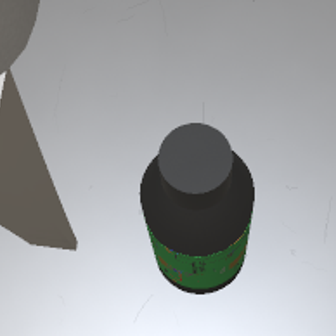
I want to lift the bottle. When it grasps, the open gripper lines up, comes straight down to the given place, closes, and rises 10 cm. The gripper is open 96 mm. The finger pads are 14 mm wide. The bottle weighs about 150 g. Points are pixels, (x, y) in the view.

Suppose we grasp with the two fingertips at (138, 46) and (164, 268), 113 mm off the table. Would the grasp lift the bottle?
No.
